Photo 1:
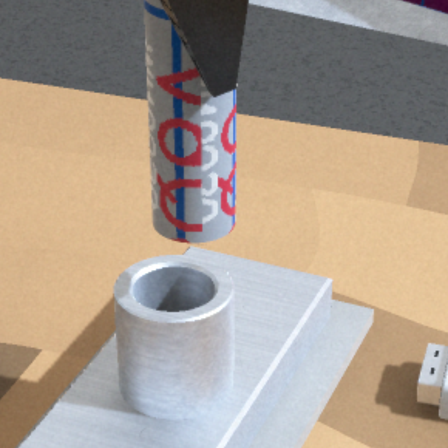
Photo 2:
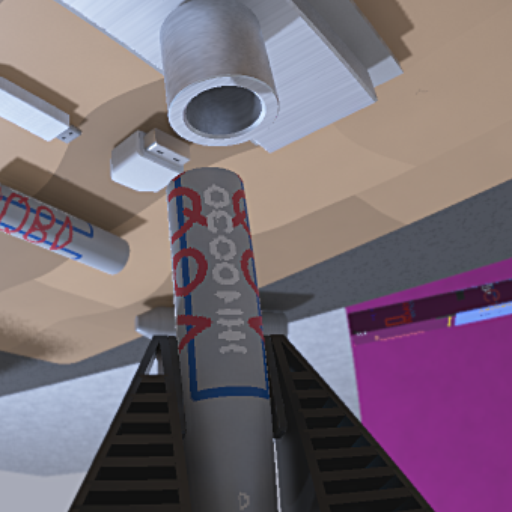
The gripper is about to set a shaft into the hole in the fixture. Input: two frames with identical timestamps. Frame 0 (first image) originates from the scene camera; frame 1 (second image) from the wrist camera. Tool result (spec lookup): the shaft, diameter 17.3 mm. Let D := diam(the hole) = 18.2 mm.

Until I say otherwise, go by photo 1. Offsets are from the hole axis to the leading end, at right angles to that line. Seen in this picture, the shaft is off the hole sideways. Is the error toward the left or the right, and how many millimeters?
Toward the right, 5 mm
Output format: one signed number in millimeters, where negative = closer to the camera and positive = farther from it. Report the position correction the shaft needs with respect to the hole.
5
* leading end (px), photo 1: (194, 221)
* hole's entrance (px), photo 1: (173, 286)
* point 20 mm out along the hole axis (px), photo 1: (171, 207)
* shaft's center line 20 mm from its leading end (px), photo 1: (192, 134)
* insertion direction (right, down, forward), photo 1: [-0.01, 0.81, 0.58]
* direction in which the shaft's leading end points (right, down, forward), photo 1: [-0.01, 0.81, 0.58]
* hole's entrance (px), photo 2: (224, 113)
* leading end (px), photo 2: (204, 189)
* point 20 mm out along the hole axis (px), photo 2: (235, 184)
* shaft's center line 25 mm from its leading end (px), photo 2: (216, 293)
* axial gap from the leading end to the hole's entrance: 20 mm
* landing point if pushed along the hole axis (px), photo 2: (196, 120)
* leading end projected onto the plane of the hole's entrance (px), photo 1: (195, 299)
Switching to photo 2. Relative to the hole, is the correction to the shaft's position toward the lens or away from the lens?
Toward the lens
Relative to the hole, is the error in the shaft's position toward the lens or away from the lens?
Away from the lens
